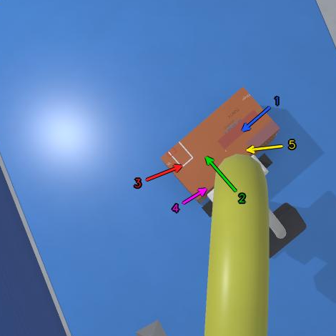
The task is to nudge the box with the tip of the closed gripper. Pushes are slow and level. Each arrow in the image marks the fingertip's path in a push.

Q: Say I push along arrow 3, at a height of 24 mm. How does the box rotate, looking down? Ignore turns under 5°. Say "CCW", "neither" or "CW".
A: neither
